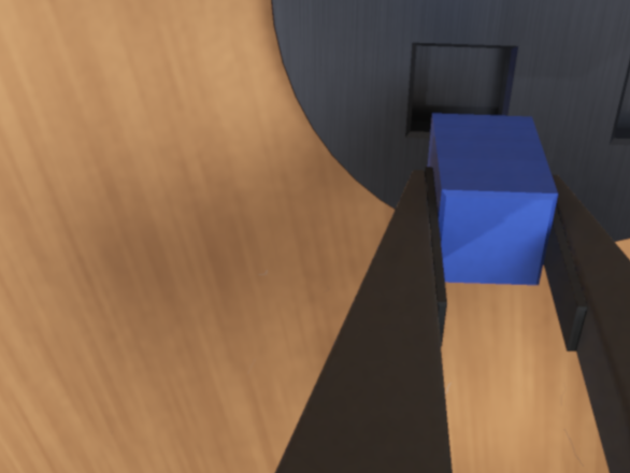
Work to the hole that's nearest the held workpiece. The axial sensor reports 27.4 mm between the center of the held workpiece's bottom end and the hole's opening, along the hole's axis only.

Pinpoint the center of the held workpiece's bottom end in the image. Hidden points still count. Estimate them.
(475, 156)
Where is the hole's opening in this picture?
(459, 93)
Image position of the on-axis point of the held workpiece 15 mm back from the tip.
(484, 201)
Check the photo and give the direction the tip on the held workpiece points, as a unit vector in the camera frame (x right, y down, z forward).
[0.02, -0.60, 0.80]
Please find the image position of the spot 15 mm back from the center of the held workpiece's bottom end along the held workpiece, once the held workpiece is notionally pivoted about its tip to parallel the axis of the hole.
(484, 201)
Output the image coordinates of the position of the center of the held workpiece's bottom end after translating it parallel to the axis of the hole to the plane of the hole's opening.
(462, 92)
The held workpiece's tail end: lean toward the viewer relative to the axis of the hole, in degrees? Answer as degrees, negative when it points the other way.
0.0
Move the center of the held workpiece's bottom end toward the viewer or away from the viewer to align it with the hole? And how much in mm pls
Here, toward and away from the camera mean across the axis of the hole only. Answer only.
0.1 mm away
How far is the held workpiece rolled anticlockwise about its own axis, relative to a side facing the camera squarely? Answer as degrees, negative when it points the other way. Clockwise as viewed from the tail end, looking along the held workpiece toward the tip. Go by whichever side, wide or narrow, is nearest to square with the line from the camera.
-16.4
